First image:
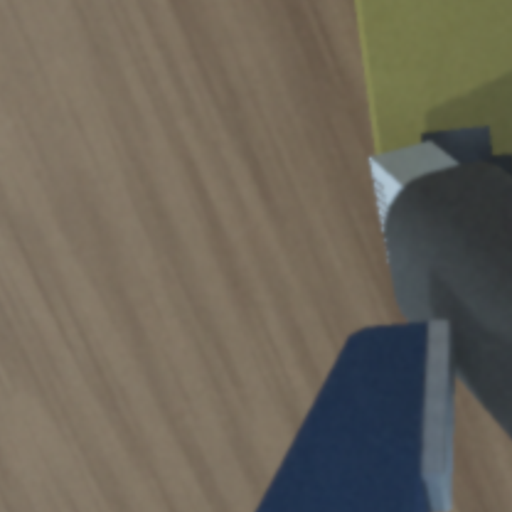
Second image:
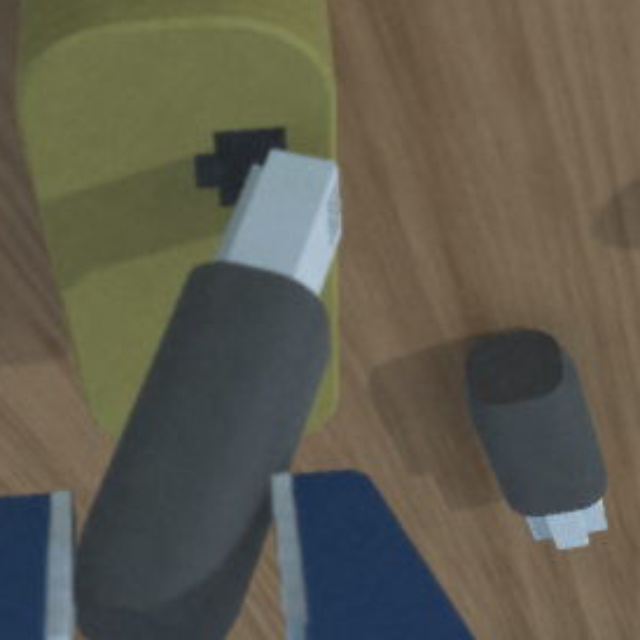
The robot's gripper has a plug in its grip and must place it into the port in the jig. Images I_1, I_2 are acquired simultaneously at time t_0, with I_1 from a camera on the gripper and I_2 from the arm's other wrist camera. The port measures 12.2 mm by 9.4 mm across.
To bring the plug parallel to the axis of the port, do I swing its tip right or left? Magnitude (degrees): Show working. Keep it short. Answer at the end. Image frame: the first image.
Tip at (408, 201)
20 mm back along its center line: (474, 262)
If it were straight, that would be at (397, 283)
The difference has a component of 74.9 px right
At about 10.85 px/mm, that's 74.9 / 10.85 = 6.9 mm
Its back end leans asin(6.9 / 20) = 20° that way, so its tip points left
Answer: 20° right

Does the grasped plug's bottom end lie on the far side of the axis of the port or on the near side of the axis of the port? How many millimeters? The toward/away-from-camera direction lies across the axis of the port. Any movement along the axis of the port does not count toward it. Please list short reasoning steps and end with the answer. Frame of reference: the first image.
The first image: tip at (408, 201), port at (461, 183)
The second image: tip at (308, 189), port at (252, 168)
Let g be the gap along the axis, d the offset away from the first image's camera, and s the offset to the right in the first image
s ≈ -5.3 mm
In the first image it looks 2.1 mm out along the axis: 0.37 g + 0.93 d + 0.04 s = 2.1
In the second image it looks 2.5 mm out along the axis: 0.77 g - 0.62 d - 0.13 s = 2.5
Solving: g = 3.3 mm, d = 1.2 mm
Answer: 1.2 mm to the far side

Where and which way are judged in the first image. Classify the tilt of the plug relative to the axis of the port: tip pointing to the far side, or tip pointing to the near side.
far side

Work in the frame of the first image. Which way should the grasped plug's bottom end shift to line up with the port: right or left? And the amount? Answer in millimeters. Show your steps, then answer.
Tip at (408, 201), port at (461, 183)
Gap along the axis ≈ 3.3 mm
Pushed straight in, it lands at (410, 189)
Its miss has a component of 50.5 px left
Scale that way ≈ 9.52 px/mm
Offset = 50.5 / 9.52 = 5.3 mm
Answer: 5.3 mm right

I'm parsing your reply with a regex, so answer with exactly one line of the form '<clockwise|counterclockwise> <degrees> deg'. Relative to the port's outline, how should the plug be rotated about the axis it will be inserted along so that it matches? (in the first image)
clockwise 2 deg
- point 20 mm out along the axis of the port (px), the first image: (456, 262)
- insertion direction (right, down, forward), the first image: [0.01, -0.27, 0.96]
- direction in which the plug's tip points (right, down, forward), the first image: [-0.34, -0.18, 0.92]
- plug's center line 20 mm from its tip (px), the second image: (244, 354)
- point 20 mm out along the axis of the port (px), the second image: (262, 331)
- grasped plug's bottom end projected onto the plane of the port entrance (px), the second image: (305, 164)
